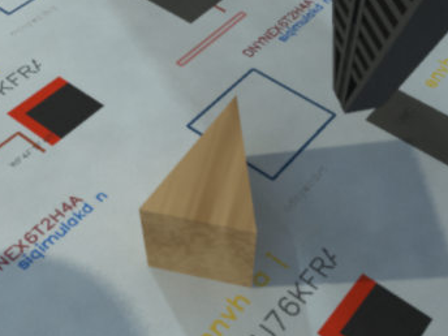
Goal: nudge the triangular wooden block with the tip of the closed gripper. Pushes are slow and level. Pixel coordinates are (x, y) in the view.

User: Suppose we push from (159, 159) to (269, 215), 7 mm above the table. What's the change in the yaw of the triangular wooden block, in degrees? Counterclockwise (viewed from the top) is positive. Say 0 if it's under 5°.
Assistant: -59
